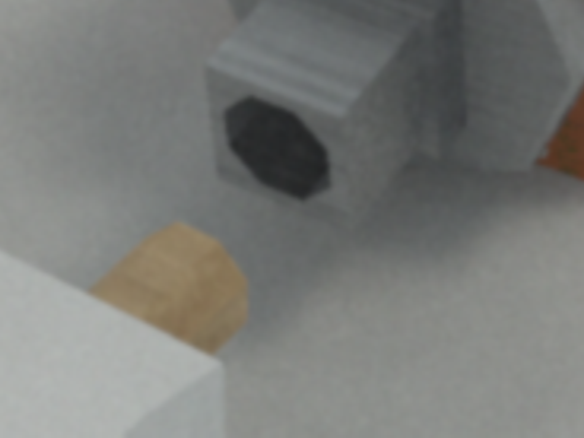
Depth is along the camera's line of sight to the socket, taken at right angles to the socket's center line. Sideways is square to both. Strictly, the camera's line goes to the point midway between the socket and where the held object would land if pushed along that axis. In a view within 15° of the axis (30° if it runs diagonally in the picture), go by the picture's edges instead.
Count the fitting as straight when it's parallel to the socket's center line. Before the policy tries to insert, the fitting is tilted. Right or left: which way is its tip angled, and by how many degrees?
Right, 5 degrees

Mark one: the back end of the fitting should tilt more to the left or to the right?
right

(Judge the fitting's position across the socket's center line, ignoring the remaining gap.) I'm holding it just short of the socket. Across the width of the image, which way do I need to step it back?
To the left.

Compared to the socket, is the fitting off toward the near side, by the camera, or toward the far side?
Toward the near side, 1.6 mm.

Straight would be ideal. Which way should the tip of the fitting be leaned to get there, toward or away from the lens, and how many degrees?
Toward the lens, 4°

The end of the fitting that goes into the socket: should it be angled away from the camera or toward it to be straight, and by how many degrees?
Toward the camera, 4°

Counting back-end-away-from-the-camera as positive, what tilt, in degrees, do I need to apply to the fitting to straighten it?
4 degrees
